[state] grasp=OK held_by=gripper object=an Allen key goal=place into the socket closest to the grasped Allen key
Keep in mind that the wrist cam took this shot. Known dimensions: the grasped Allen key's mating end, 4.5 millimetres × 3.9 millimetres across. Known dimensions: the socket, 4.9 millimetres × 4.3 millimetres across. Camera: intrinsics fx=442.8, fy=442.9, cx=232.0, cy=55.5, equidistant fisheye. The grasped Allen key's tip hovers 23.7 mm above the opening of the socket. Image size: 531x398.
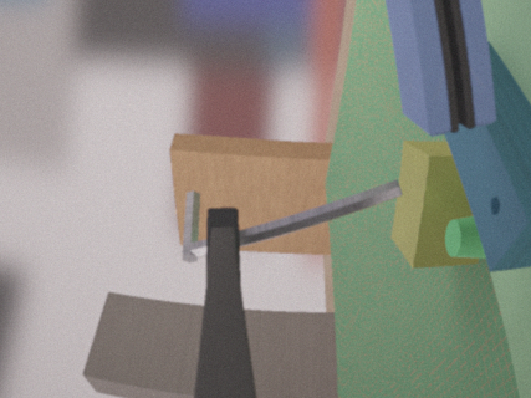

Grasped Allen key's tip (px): (400,187)
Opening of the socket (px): (494,206)
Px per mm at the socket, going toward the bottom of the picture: 4.2
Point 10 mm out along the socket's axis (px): (458,207)
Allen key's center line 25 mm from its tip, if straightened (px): (292,184)
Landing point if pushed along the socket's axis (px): (488,185)
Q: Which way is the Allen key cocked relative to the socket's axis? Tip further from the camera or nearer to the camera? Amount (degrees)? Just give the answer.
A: 17° nearer
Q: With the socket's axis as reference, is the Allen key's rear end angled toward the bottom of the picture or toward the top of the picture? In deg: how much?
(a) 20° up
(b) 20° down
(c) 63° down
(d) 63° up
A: b
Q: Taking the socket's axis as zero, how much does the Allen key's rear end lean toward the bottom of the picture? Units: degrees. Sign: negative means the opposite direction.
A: 20
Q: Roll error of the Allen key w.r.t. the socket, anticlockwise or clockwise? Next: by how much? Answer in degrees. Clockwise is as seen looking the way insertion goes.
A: Can't tell exactly from this view: somewhere between 12° clockwise and 18° anticlockwise. A closer look or another angle would help.
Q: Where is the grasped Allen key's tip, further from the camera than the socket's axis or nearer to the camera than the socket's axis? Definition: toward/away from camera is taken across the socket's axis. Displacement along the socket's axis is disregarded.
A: Further
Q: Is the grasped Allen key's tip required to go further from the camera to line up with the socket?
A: No
